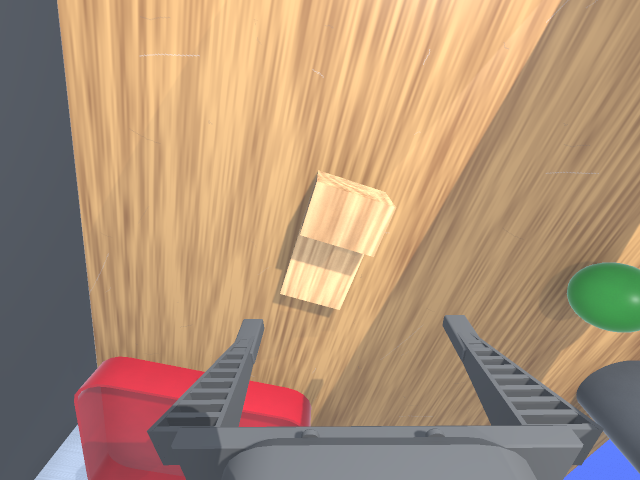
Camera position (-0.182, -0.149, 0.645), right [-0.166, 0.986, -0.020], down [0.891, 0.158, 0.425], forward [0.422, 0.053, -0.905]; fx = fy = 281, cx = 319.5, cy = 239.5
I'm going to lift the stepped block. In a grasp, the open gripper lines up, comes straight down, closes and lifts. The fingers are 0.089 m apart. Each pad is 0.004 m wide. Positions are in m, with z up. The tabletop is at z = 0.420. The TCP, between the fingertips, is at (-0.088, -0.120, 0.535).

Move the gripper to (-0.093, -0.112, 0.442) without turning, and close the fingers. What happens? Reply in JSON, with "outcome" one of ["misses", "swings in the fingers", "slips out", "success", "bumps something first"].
{"outcome": "slips out"}

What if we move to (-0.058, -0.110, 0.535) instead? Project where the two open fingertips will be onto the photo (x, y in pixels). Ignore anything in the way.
(275, 368) and (439, 366)

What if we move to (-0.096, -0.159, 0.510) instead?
(203, 273) and (361, 269)
